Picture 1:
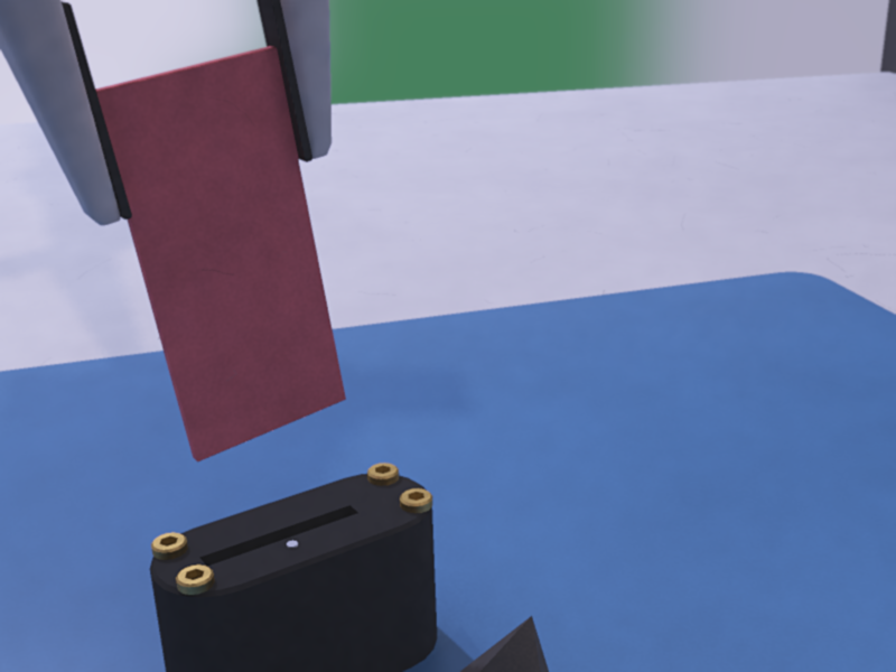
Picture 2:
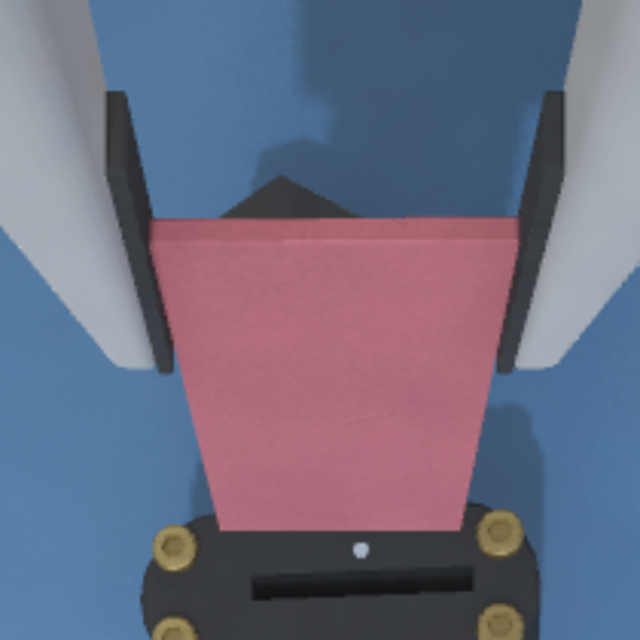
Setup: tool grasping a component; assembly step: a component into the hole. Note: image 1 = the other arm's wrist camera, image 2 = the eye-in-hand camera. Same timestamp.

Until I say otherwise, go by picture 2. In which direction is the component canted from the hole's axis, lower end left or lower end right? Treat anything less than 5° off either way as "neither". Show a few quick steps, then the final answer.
Lower end at [340, 522]
50 mm back along its center line: [335, 324]
If it were straight, that would be at [268, 327]
The difference has a component of 64.9 px right
At about 11.11 px/mm, that's 64.9 / 11.11 = 5.8 mm
Its top leans asin(5.8 / 50) = 7° that way, so its lower end points left
=> Left
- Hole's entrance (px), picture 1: [281, 534]
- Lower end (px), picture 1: [271, 428]
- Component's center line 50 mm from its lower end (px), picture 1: [209, 162]
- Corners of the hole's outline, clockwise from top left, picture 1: [199, 557], [350, 505], [358, 512], [206, 566]
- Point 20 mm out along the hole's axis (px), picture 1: [272, 440]
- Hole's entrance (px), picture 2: [361, 583]
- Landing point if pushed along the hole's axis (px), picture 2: [361, 580]
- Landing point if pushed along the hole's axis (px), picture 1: [282, 535]
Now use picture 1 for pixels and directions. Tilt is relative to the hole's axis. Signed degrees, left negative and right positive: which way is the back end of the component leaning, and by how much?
-7°
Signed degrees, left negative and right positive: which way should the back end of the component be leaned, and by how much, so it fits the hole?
+7°
